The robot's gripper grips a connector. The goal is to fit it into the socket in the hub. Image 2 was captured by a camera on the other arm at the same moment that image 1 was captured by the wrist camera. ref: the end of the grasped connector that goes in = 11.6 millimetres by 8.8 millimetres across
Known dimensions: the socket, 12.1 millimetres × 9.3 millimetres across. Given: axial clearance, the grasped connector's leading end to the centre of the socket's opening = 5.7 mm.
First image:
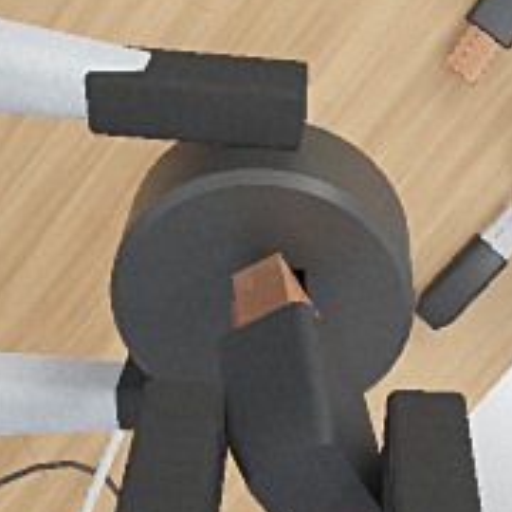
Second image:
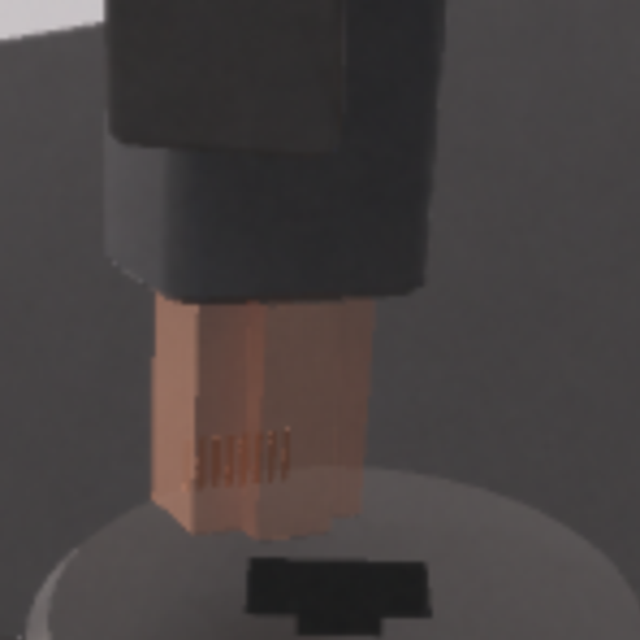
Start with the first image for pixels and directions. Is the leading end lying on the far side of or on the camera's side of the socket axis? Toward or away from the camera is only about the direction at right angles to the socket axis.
Camera's side
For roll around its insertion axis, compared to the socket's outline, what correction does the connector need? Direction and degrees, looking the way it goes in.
Clockwise 26°
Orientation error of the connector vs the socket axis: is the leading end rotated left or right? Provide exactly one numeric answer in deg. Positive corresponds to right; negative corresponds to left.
-9
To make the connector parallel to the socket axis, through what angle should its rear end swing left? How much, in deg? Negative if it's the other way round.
9
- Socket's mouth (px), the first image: [280, 306]
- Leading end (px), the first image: [276, 295]
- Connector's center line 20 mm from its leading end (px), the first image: [296, 392]
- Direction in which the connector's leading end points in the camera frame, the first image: [-0.20, -0.61, 0.77]
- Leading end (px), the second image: [256, 509]
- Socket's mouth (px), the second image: [338, 587]
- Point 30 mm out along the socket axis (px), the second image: [358, 141]
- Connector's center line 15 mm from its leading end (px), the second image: [266, 278]
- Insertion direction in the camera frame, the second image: [-0.09, 0.85, 0.52]
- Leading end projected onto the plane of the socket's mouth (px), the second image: [255, 585]
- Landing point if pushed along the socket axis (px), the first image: [278, 272]
